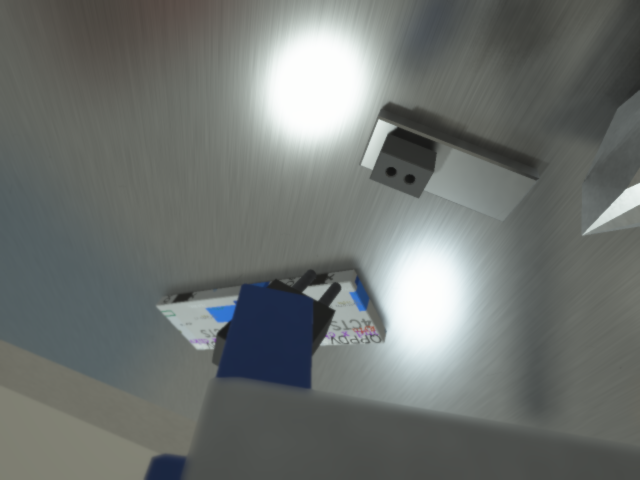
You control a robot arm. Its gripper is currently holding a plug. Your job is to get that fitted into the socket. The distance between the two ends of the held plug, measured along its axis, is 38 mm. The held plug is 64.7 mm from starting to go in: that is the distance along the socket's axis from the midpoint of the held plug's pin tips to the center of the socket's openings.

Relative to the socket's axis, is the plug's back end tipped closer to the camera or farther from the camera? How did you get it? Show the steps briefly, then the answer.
Tip at (323,280)
10 mm back along its center line: (308,298)
If it were straight, that would be at (313,307)
The difference has a component of 5.3 px closer to the camera
At about 2.35 px/mm, that's 5.3 / 2.35 = 2.3 mm
Its back end leans asin(2.3 / 10) = 13° that way, so its tip points farther from the camera
So: closer

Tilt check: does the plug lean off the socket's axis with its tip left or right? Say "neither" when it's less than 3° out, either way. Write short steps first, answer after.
Tip at (323,280)
10 mm back along its center line: (308,298)
If it were straight, that would be at (313,307)
The difference has a component of 6.9 px left
At about 3.82 px/mm, that's 6.9 / 3.82 = 1.8 mm
Its back end leans asin(1.8 / 10) = 10° that way, so its tip points right
So: right

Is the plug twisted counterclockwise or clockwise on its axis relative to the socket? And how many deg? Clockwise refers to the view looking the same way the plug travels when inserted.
4° counterclockwise
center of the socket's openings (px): (400,175)
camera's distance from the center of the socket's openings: 15.6 cm
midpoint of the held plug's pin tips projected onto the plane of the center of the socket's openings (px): (368,168)
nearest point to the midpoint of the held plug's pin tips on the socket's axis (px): (368,293)
